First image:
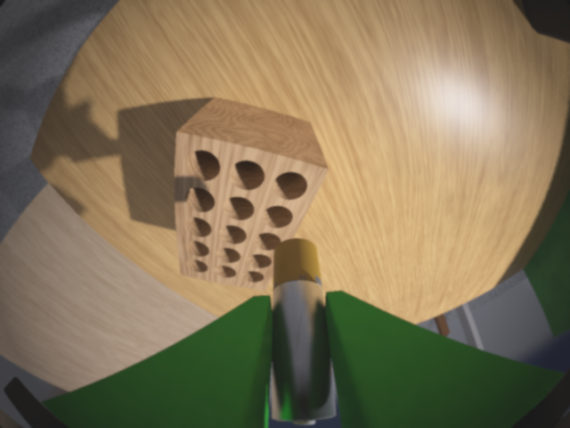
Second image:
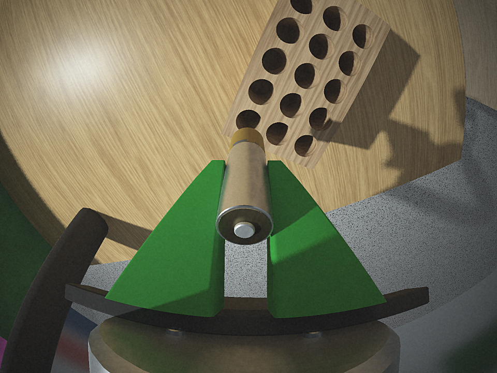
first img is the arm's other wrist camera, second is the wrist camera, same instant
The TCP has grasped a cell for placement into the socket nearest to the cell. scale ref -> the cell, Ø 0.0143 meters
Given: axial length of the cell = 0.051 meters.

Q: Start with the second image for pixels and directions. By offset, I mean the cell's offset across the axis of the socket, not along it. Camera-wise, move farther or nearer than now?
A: Farther
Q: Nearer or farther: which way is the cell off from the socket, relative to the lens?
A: Nearer
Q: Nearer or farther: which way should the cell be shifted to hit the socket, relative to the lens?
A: Farther
